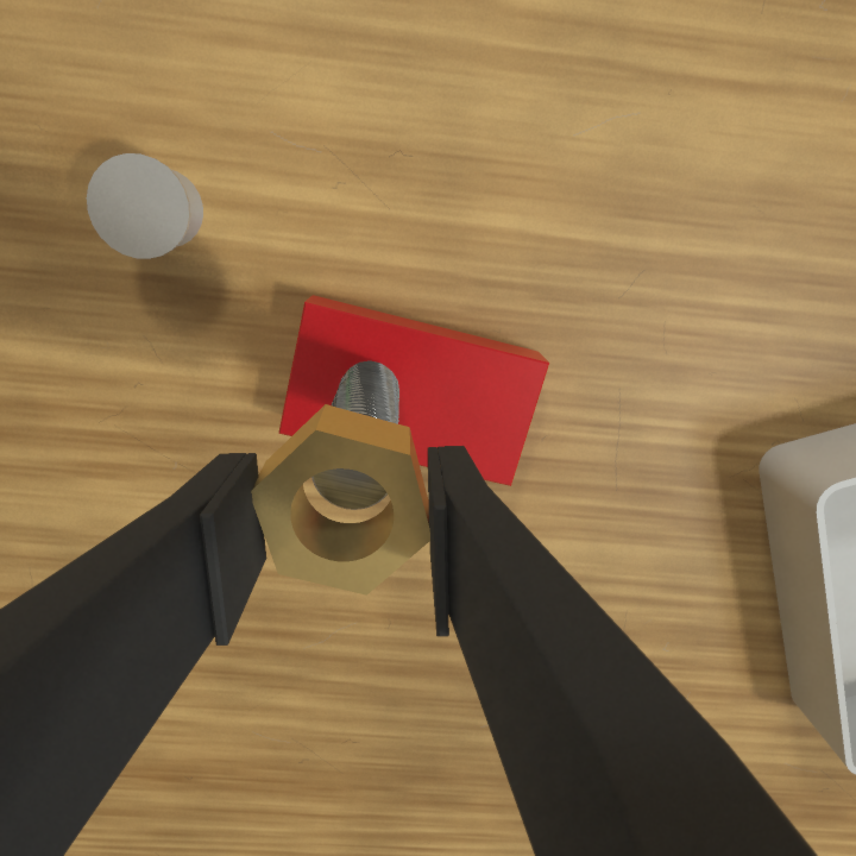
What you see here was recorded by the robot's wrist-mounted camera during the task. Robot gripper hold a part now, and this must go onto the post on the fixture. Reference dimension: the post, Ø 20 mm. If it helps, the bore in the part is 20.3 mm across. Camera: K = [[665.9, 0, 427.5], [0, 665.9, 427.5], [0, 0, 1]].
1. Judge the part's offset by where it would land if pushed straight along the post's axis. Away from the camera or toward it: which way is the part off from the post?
away

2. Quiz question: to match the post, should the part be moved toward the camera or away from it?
Toward it
